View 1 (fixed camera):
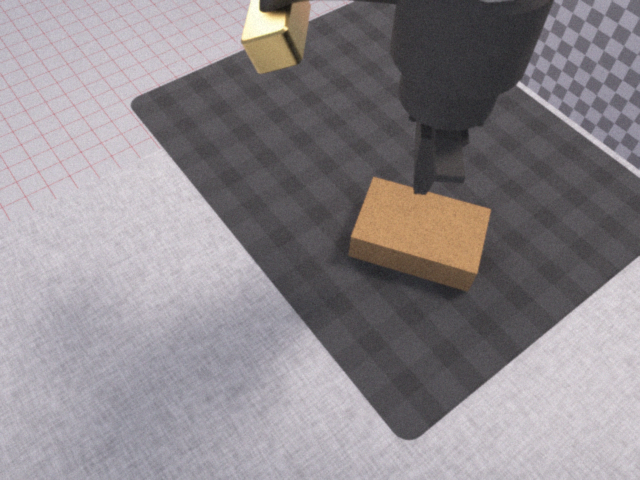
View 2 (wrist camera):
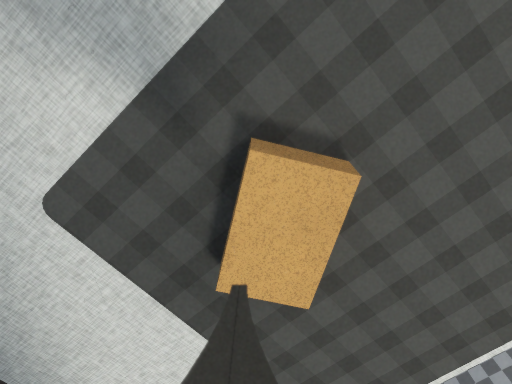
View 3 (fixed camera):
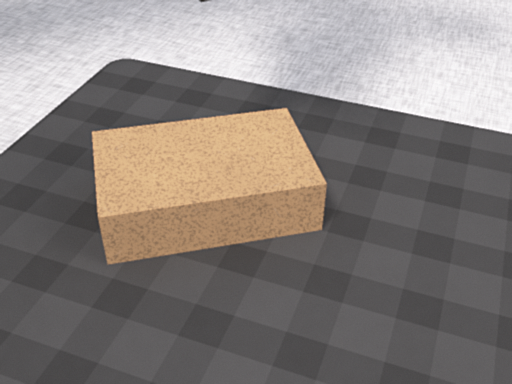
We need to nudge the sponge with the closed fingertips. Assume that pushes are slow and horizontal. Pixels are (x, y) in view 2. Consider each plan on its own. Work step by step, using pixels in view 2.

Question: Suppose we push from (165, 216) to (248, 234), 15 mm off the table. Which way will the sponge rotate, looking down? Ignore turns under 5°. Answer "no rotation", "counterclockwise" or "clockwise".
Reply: Center of mass: (281, 227)
Looking along the push, its line passes 11 mm right of the center of mass.
Pushing on the right turns it counterclockwise.
Answer: counterclockwise

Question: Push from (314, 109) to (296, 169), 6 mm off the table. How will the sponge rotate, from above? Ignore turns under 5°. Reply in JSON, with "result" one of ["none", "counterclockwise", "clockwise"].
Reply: Center of mass: (281, 227)
The line of the push goes through the center of mass.
That leaves almost no lever to turn it.
Answer: {"result": "none"}

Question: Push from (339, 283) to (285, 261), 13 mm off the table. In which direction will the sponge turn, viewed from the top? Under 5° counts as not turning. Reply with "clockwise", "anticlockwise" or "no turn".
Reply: Center of mass: (281, 227)
Looking along the push, its line passes 25 mm left of the center of mass.
Pushing on the left turns it clockwise.
Answer: clockwise
